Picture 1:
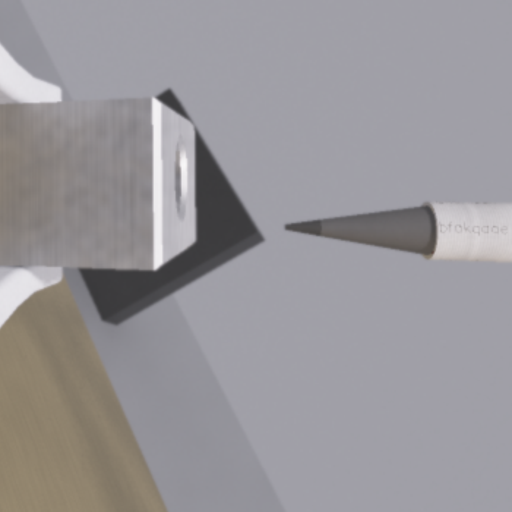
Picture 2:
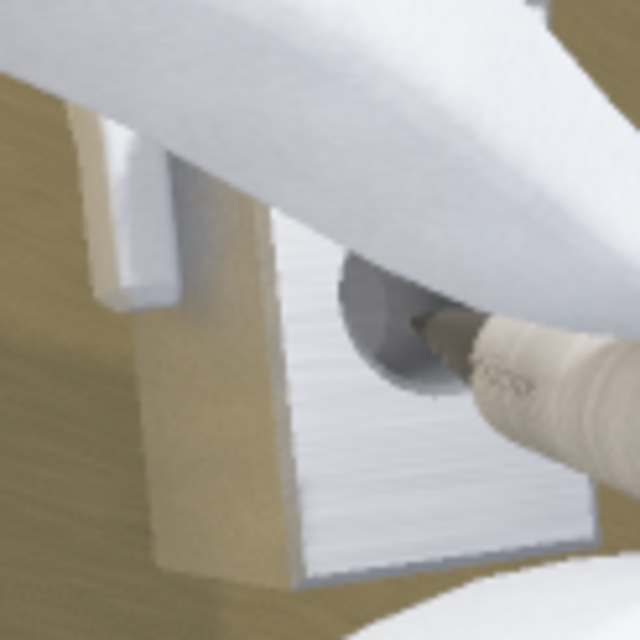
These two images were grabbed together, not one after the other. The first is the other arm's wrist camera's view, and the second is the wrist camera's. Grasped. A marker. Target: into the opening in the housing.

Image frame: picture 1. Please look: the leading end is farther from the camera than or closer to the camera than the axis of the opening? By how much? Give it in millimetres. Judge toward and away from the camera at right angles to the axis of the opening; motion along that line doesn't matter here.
Farther, 3.1 mm
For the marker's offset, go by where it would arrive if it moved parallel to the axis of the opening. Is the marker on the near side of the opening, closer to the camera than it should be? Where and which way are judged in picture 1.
No
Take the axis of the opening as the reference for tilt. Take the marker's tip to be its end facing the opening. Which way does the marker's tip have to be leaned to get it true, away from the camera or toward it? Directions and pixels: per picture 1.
Away
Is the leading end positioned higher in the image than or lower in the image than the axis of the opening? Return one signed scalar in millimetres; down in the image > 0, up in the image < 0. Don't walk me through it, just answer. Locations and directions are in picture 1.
11.0
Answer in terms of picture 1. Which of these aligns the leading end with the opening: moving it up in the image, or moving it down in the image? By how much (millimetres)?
Up, 11.0 mm
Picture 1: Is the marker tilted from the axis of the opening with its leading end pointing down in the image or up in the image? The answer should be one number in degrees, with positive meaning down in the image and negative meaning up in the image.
-1
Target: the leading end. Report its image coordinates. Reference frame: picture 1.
x=284, y=227
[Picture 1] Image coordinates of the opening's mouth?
x=181, y=178
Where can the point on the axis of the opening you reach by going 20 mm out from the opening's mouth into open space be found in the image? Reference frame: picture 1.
x=270, y=178
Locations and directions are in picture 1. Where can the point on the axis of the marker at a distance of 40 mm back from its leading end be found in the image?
x=473, y=231
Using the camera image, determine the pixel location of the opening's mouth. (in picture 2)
x=439, y=293
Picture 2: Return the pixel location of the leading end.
x=416, y=321
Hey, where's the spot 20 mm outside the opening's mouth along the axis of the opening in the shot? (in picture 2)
x=514, y=282
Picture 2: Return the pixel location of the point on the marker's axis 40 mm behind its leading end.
x=592, y=387
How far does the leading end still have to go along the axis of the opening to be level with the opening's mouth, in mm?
22.9 mm
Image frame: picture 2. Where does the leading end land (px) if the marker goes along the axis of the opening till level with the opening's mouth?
x=336, y=330
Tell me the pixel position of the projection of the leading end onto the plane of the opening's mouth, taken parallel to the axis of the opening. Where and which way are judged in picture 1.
x=183, y=225
